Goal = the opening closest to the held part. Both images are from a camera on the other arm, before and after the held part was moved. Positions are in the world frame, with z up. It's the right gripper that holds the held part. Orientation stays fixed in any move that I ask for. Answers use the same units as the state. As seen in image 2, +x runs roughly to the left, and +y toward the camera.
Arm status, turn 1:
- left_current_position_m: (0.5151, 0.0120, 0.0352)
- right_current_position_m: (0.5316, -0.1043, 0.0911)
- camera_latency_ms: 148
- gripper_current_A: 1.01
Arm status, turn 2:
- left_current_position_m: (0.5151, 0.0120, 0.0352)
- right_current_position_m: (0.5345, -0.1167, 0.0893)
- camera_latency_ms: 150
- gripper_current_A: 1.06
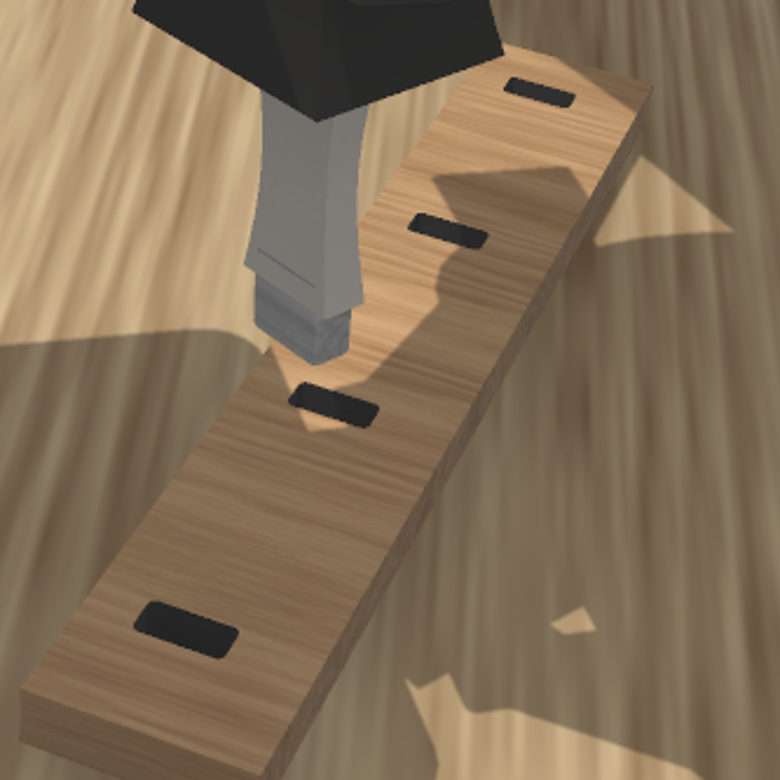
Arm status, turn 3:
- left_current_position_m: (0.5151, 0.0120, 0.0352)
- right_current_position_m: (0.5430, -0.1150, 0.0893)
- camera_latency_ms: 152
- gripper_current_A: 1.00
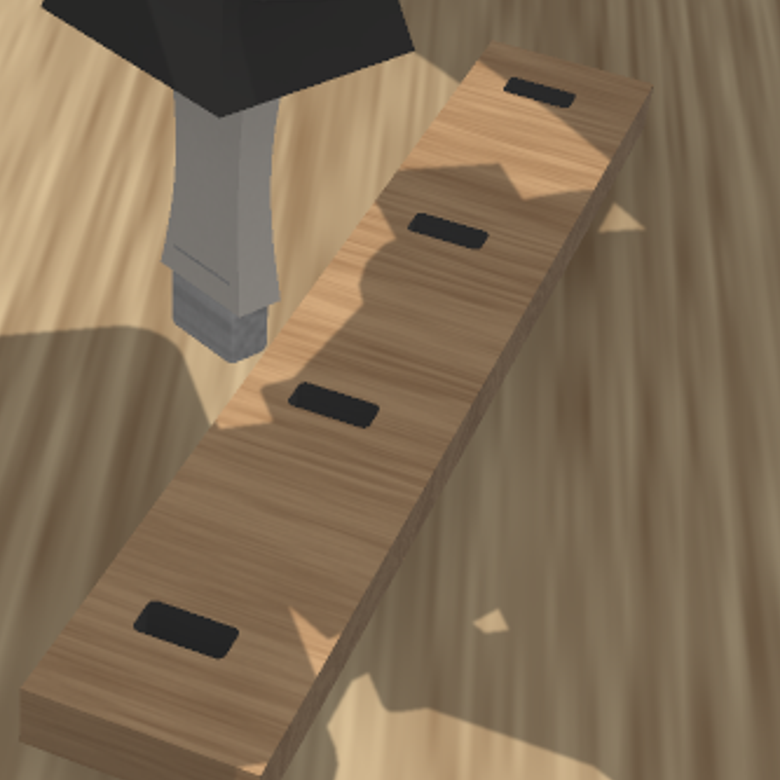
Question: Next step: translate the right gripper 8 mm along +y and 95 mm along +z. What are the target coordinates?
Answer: (0.5430, -0.1070, 0.1843)
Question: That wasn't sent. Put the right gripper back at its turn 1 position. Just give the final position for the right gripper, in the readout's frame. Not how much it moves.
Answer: (0.5316, -0.1043, 0.0911)
